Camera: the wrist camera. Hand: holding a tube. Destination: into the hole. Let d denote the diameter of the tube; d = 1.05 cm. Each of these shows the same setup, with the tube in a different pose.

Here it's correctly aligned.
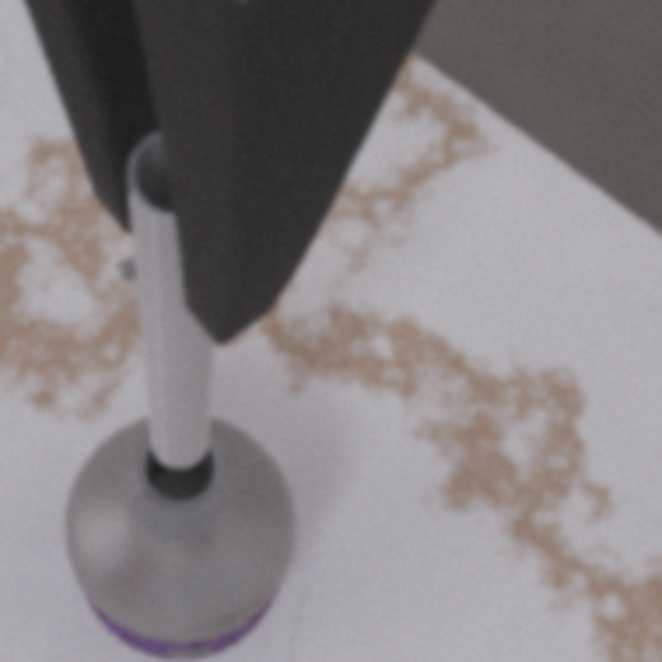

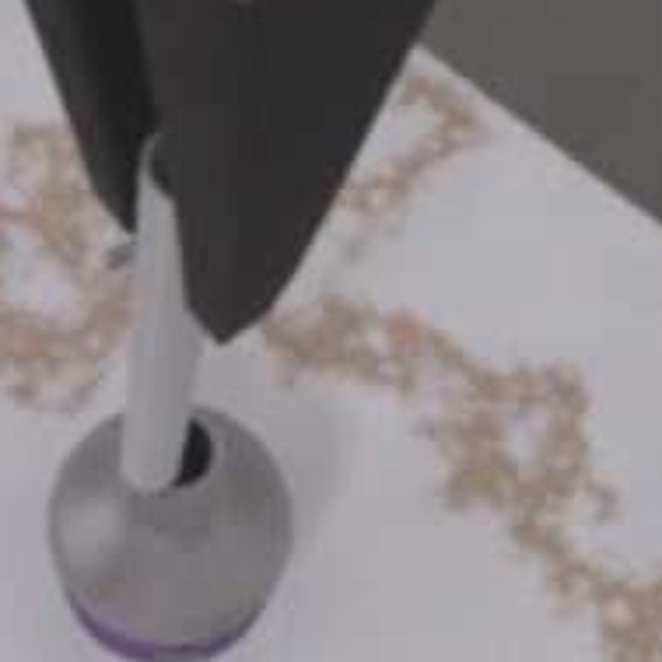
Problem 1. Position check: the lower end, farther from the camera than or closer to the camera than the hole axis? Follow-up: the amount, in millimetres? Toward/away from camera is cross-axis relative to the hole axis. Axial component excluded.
Closer, 3.4 mm
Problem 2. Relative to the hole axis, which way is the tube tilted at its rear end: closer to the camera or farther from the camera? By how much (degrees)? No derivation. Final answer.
Farther, 2 degrees
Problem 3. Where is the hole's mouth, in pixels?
(176, 451)

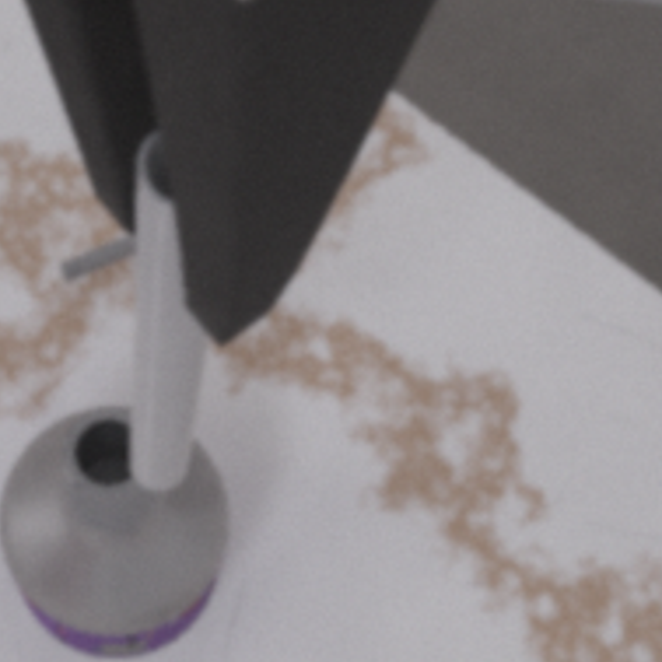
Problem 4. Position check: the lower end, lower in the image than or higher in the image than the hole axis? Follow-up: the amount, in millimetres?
Lower, 7.9 mm
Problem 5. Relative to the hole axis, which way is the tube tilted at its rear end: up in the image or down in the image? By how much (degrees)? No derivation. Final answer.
Up, 1 degree
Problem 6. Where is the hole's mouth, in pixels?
(109, 452)
